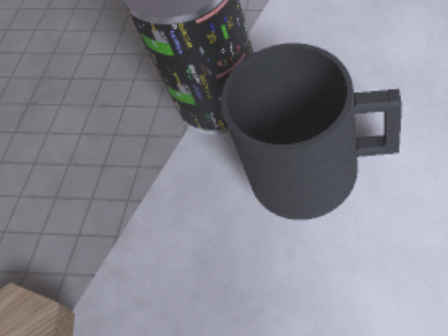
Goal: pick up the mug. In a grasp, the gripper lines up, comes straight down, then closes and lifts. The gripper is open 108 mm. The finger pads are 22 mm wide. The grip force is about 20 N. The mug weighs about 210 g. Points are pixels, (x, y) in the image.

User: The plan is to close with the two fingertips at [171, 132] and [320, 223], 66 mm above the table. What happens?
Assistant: A finger catches its edge, and pushes it aside.
